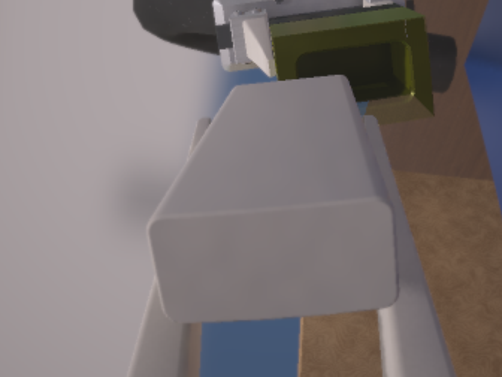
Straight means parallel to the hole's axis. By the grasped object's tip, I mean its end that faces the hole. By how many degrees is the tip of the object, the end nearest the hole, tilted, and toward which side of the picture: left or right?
5° to the right
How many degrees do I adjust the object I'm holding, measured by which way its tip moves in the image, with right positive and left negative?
-5°
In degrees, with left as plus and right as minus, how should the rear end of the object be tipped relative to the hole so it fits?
-5°
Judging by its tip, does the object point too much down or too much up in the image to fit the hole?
down
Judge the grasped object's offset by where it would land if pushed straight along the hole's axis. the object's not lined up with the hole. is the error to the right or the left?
to the left
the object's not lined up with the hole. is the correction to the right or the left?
to the right
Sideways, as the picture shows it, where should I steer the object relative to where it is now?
Further right
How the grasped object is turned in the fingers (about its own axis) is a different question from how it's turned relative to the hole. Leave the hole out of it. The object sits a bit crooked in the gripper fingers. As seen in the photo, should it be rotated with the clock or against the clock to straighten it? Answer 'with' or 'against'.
with
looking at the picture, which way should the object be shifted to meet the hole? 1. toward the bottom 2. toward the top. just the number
2
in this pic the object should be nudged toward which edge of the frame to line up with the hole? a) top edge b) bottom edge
a
